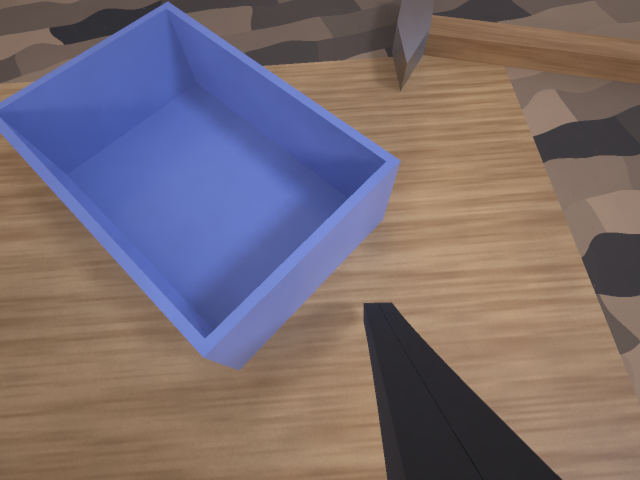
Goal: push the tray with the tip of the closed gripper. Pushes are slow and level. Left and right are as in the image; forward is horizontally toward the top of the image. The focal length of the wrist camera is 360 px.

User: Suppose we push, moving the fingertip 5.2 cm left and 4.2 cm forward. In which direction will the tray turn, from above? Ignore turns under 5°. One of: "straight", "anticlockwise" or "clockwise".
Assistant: straight
